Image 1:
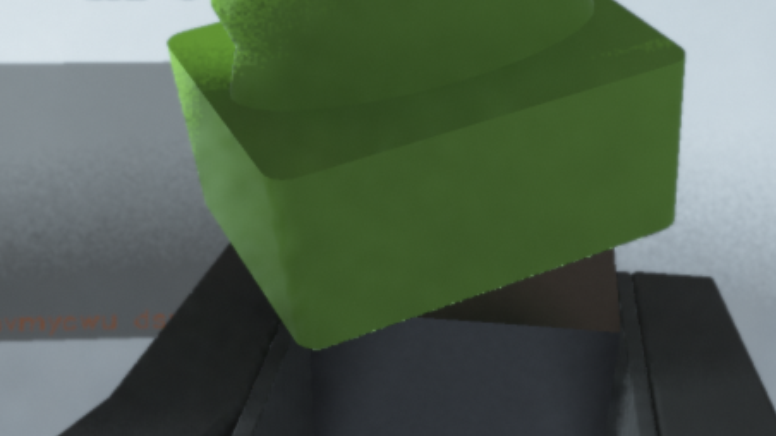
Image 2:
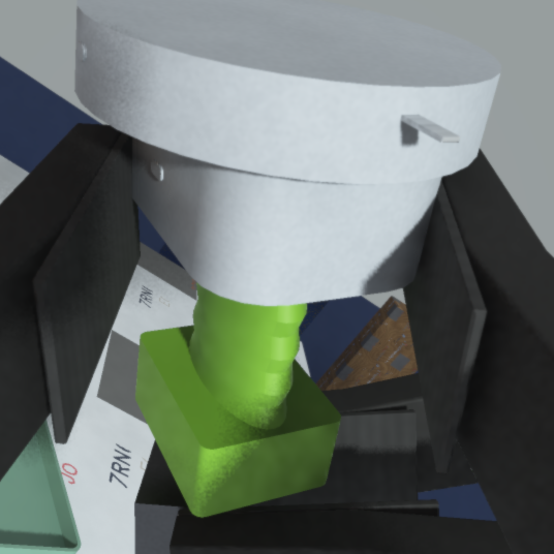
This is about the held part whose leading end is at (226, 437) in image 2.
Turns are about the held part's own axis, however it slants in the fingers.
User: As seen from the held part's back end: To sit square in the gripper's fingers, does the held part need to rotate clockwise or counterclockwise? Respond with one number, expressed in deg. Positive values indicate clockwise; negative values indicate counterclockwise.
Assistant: 29
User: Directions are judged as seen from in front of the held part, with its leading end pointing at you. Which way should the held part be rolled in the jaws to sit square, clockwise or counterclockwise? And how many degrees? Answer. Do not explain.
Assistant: counterclockwise, 29°
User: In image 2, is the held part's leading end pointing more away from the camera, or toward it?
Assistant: away
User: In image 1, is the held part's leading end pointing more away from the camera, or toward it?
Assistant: away
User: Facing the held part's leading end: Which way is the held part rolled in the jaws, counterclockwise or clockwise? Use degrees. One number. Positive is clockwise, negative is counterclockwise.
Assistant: 29
